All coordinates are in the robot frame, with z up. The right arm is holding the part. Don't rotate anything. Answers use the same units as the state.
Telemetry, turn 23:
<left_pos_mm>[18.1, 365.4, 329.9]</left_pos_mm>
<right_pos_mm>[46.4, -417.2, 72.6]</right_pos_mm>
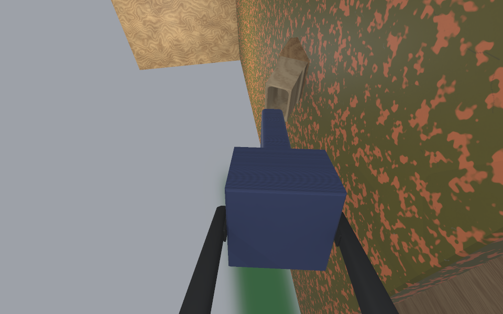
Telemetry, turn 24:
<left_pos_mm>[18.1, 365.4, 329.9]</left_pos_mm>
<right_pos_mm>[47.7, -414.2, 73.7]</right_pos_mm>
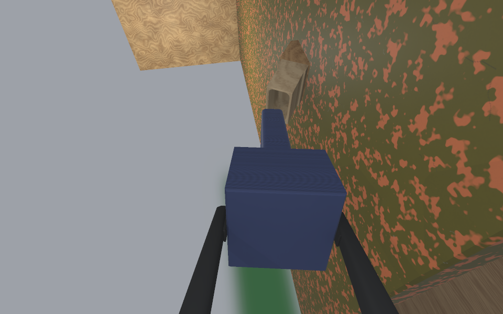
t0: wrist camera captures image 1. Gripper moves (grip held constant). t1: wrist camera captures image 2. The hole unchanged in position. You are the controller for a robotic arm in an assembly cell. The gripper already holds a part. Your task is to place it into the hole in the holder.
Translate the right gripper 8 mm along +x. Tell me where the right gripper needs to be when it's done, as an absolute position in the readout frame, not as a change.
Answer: [55.7, -414.2, 73.7]
